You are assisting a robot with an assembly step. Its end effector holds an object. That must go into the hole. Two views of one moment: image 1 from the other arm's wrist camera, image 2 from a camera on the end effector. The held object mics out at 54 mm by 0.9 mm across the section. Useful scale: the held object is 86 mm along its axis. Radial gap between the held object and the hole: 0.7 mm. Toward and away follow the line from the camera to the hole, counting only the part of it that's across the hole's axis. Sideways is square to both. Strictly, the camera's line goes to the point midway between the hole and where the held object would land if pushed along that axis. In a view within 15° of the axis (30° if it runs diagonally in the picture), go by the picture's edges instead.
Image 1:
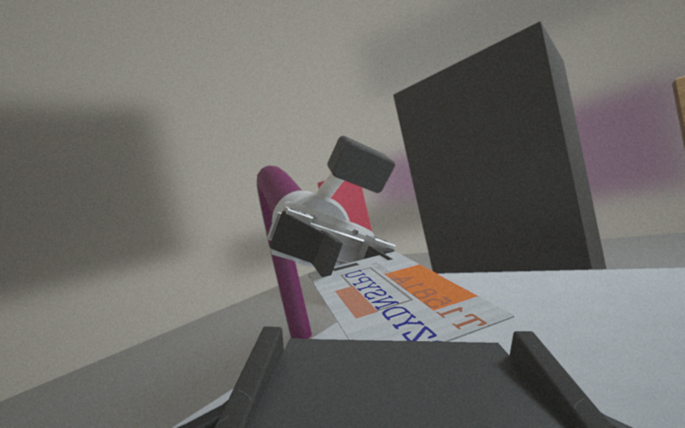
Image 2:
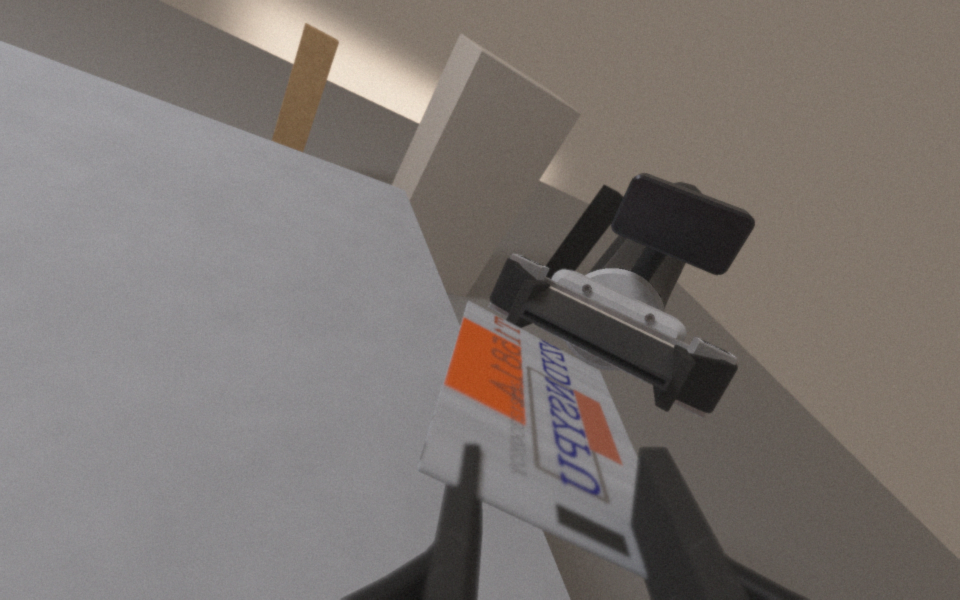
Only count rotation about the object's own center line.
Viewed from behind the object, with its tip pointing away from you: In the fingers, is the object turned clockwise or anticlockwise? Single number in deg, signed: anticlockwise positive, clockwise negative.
-29.5
